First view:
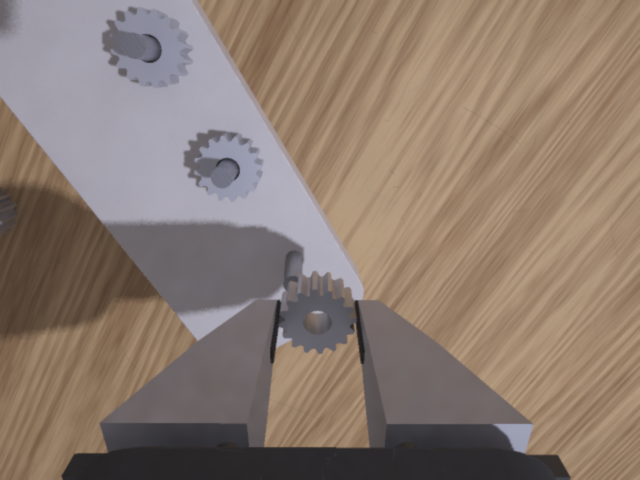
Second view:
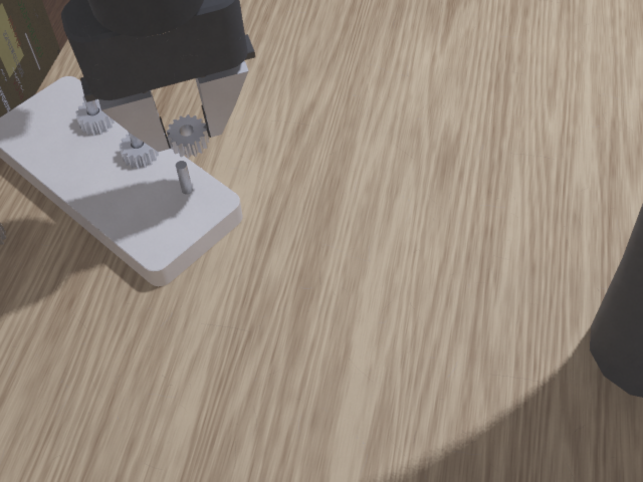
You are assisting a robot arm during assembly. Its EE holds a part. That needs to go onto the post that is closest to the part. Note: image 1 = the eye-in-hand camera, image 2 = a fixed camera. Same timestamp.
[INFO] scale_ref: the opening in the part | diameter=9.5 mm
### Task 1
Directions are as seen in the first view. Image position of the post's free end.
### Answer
[292, 284]
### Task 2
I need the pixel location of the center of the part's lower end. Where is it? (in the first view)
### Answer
[317, 302]
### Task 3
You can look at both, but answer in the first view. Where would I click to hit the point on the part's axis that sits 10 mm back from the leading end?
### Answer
[317, 319]
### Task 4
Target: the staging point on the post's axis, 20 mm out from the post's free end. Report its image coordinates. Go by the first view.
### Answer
[292, 310]
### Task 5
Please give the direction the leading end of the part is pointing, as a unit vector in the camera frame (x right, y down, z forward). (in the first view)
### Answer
[0.00, -0.43, 0.90]
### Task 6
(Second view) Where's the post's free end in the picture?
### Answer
[181, 164]
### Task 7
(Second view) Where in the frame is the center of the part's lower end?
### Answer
[189, 142]
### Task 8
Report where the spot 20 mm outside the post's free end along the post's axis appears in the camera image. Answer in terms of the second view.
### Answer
[176, 144]
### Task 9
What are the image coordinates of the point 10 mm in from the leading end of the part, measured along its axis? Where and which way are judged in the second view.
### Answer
[187, 132]
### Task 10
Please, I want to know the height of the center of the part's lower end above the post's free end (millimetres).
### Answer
17
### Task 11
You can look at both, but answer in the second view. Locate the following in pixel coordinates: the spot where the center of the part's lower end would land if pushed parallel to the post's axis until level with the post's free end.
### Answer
[193, 159]
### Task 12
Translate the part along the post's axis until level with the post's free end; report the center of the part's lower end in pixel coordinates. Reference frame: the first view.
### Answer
[315, 280]
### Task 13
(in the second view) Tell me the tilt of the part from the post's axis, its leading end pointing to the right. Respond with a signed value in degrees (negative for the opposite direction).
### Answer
2
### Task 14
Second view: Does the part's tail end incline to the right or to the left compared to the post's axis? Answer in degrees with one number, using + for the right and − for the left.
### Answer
-2
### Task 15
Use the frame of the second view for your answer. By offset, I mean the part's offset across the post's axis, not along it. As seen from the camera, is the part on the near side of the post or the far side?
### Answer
far
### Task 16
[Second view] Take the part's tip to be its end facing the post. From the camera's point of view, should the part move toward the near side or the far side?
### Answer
Toward the near side.
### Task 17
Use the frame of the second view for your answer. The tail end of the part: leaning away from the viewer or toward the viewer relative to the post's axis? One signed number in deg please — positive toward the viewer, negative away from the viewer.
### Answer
5
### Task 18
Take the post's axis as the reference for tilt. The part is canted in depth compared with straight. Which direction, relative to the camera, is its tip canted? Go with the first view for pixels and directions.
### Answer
Toward the camera
